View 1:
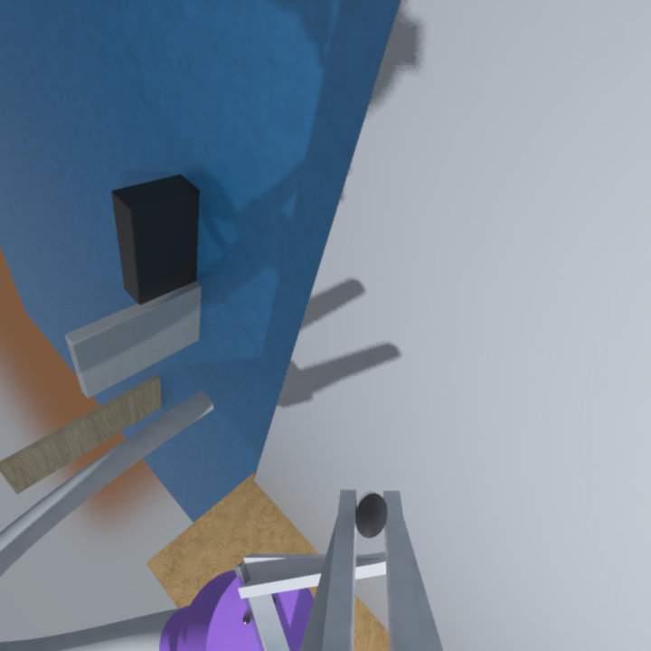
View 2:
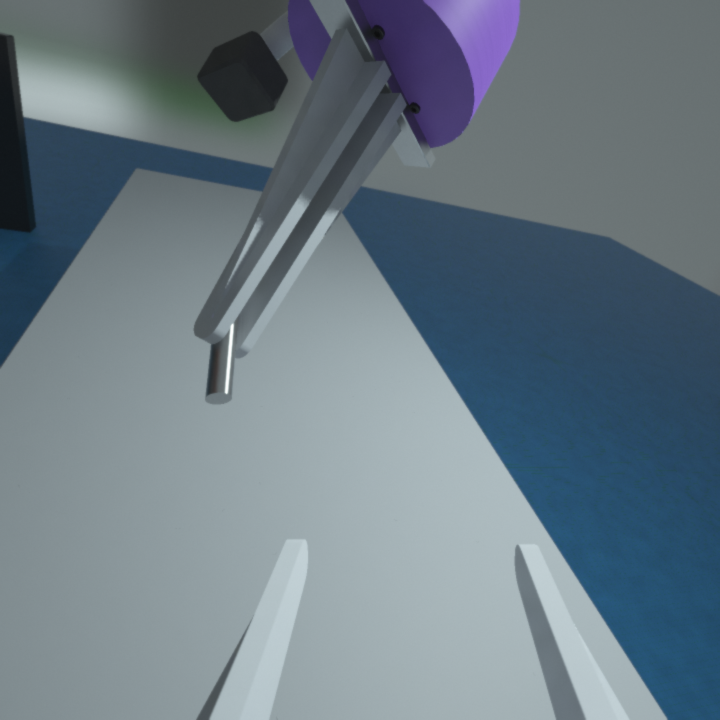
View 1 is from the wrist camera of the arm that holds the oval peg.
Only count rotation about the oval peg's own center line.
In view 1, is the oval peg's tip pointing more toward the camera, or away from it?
Away
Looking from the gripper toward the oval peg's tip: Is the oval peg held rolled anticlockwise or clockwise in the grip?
Clockwise
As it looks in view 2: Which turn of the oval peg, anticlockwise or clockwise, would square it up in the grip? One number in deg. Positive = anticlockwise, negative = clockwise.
-18
